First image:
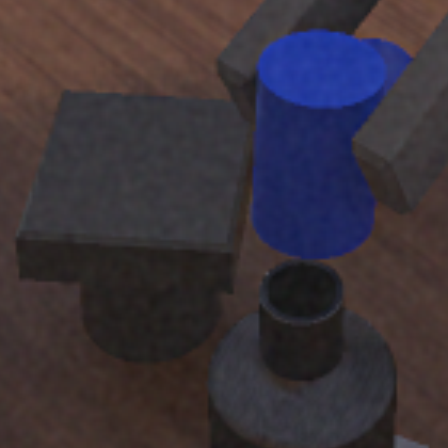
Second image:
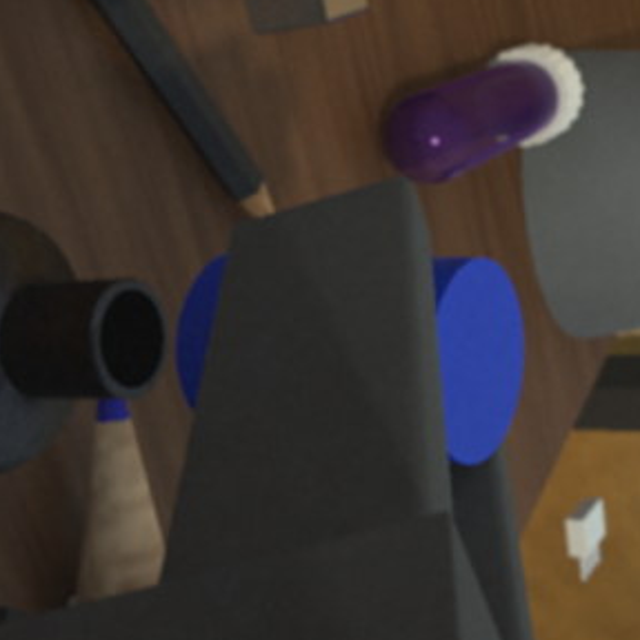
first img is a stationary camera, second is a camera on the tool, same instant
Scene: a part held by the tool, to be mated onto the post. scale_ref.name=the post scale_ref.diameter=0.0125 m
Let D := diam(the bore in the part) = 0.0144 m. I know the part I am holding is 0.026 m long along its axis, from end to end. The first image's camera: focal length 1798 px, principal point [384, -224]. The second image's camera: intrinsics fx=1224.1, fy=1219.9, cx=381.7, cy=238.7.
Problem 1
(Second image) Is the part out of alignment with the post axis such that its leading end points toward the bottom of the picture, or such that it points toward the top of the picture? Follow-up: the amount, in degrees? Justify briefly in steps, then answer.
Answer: Leading end at [234, 341]
20 mm back along its center line: [414, 355]
If it were straight, that would be at [422, 337]
The difference has a component of 17.8 px toward the bottom of the picture
At about 11.39 px/mm, that's 17.8 / 11.39 = 1.6 mm
Its rear end leans asin(1.6 / 20) = 5° that way, so its leading end points toward the top of the picture
Final answer: 5° up
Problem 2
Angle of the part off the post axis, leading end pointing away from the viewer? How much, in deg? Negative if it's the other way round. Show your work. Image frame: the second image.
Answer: Leading end at [234, 341]
20 mm back along its center line: [414, 355]
If it were straight, that would be at [422, 337]
The difference has a component of 7.0 px toward the viewer
At about 4.97 px/mm, that's 7.0 / 4.97 = 1.4 mm
Its rear end leans asin(1.4 / 20) = 4° that way, so its leading end points away from the viewer
Final answer: +4
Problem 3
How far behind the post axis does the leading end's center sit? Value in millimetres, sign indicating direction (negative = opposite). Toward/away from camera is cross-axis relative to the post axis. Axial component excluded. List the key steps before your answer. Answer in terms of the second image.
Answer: The second image: leading end at [234, 341], post at [133, 338]
The first image: leading end at [312, 218], post at [301, 289]
Let g be the gap along the axis, d the offset away from the second image's camera, and s the offset downward in the second image
s ≈ 0.5 mm
In the second image it looks 9.5 mm out along the axis: 0.78 g + 0.63 d = 9.5
In the first image it looks 1.6 mm across the axis (right is positive): -0.98 d - 0.21 s = 1.6
Solving: g = 13.6 mm, d = -1.7 mm
Final answer: -1.7
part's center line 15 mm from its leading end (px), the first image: [317, 134]
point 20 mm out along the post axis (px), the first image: [301, 191]
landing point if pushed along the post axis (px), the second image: [121, 343]
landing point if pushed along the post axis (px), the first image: [312, 285]
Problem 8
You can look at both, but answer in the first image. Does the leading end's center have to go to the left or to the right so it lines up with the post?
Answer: left
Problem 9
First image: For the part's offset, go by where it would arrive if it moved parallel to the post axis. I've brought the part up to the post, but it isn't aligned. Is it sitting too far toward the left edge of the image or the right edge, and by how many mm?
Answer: The right edge, 1.6 mm
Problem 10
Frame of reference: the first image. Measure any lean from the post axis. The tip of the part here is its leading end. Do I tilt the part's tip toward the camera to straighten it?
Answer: No.
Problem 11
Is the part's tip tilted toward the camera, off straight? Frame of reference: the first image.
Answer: Yes.
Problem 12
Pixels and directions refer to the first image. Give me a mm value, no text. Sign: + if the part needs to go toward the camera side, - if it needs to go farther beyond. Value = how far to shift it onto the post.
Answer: 0.9
